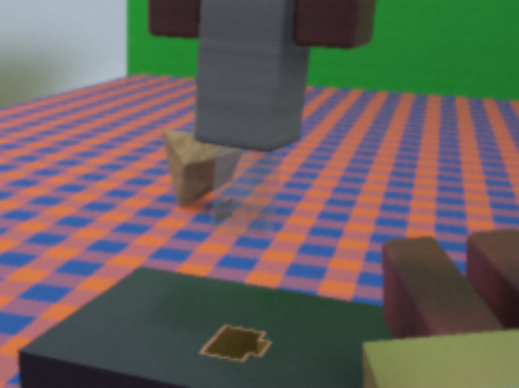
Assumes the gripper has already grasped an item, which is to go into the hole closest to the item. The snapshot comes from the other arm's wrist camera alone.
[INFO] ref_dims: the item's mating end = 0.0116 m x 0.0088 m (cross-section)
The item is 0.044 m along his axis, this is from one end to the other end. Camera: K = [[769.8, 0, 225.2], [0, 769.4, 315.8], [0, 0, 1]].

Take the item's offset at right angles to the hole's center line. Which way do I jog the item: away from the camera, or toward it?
toward
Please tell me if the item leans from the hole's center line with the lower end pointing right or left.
Left
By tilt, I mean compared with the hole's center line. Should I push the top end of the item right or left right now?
Left
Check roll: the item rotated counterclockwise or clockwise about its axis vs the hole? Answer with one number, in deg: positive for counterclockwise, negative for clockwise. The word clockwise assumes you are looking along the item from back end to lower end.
-3
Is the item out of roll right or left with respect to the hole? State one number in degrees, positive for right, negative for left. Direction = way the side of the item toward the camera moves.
-3
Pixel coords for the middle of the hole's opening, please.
[233, 342]
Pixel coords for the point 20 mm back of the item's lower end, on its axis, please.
[250, 111]
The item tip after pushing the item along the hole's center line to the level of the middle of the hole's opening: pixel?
[235, 331]
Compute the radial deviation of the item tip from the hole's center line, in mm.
4.8
